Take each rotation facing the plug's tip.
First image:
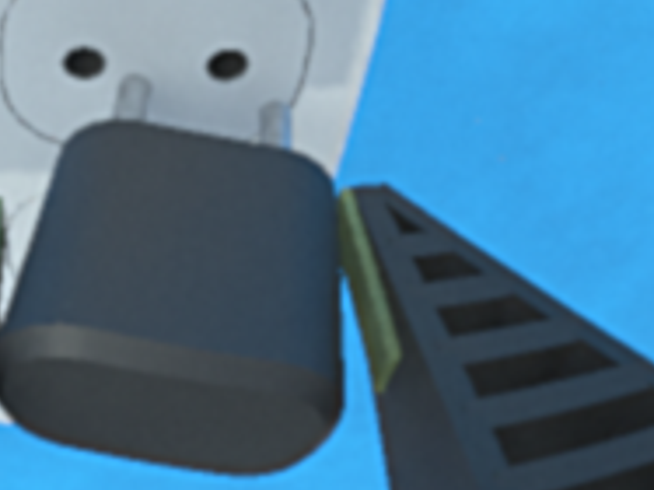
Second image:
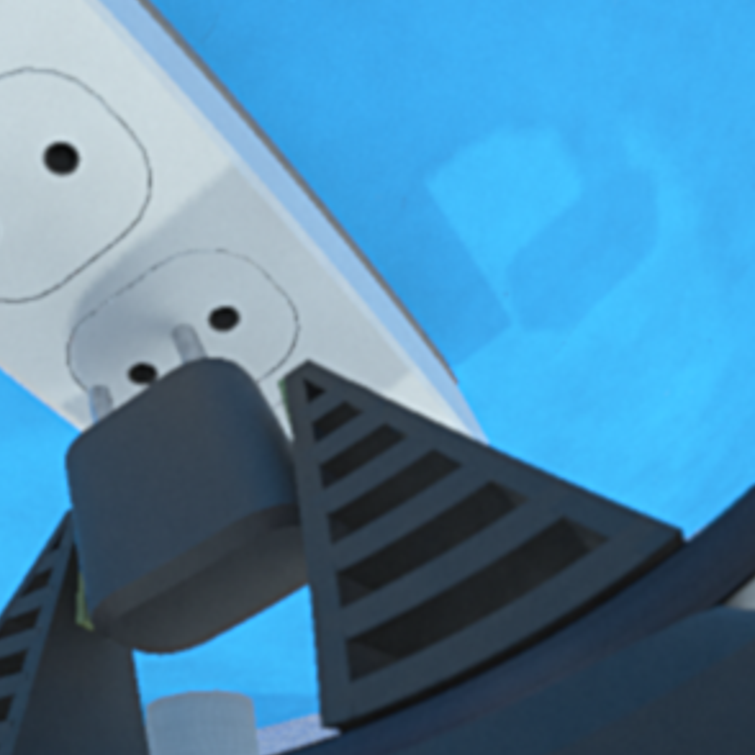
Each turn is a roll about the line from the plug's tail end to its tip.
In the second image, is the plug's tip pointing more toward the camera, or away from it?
Away
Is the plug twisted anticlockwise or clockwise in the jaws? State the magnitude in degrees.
8° anticlockwise
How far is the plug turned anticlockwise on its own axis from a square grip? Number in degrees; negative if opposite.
8
